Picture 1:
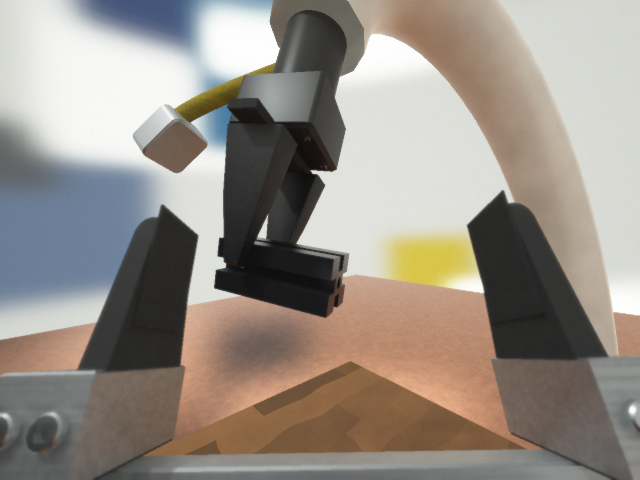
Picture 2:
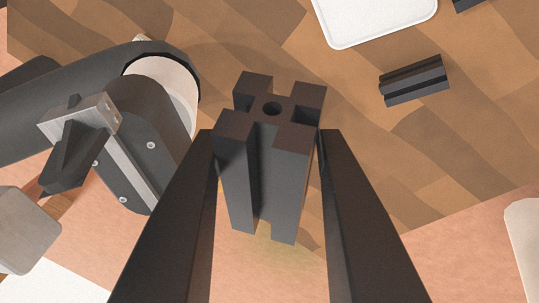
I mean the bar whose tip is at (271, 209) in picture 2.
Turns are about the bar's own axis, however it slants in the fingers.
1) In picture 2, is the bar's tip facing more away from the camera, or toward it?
Away
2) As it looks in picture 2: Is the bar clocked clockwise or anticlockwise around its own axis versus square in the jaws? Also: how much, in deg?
Clockwise, 16°
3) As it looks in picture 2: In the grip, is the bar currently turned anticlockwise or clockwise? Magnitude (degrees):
Clockwise, 16°
